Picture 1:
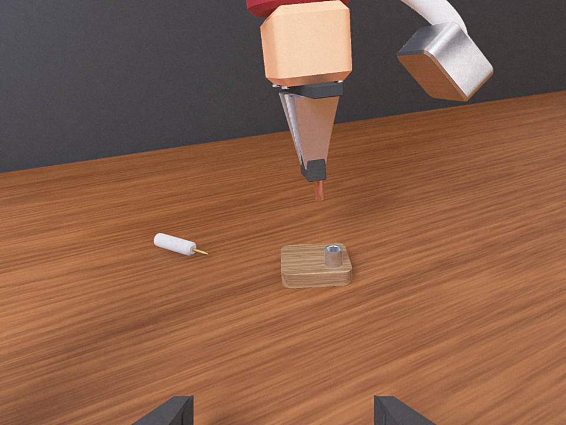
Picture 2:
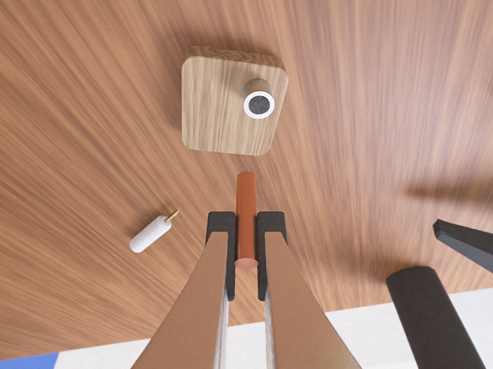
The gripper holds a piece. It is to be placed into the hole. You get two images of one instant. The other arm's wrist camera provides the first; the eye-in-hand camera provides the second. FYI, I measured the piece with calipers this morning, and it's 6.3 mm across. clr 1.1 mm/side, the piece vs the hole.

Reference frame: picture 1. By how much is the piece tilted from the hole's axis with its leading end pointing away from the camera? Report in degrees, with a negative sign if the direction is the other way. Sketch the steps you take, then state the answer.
If it were straight, the piece would be seen about 70° from end-on
It's seen about 72° from end-on
Its tail end leans 72 - 70 = 2° further from the camera, so its leading end points nearer to the camera
Answer: -2

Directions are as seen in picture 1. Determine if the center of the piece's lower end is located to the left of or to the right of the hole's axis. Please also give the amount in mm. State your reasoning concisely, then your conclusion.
Leading end at (320, 199), hole at (333, 248)
Gap along the axis ≈ 33.5 mm
Pushed straight in, it lands at (321, 245)
Its miss has a component of 12.3 px to the left
Scale that way ≈ 1.5 px/mm
Offset = 12.3 / 1.5 = 8.2 mm
Answer: Left, 8.2 mm

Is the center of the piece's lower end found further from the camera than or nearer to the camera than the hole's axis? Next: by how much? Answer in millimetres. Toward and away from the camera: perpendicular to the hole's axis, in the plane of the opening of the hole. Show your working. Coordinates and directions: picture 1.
Picture 1: leading end at (320, 199), hole at (333, 248)
Picture 2: leading end at (246, 177), hole at (259, 105)
Let g be the gap along the axis, d the offset away from picture 1's camera, and s the offset to the right in picture 1
s ≈ -8.2 mm
In picture 1 it looks 31.9 mm out along the axis: 0.89 g + 0.45 d + 0.01 s = 31.9
In picture 2 it looks -7.3 mm across the axis (right is positive): -0.92 d + 0.39 s = -7.3
Solving: g = 33.7 mm, d = 4.5 mm
Answer: Further, 4.5 mm

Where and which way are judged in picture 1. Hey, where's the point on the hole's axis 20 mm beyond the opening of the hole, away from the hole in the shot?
(333, 220)

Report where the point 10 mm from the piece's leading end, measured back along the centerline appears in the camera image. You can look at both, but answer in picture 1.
(319, 184)

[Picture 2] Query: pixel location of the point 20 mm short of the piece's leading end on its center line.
(246, 228)

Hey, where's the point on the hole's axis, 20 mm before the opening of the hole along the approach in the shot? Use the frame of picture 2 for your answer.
(263, 136)

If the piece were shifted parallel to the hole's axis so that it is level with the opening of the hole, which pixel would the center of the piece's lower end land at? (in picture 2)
(243, 120)

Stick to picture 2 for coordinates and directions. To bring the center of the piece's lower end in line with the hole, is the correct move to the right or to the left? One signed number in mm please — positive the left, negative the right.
-7.0

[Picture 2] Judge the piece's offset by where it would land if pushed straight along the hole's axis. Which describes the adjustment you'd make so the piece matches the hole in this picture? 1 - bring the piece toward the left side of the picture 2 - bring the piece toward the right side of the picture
2
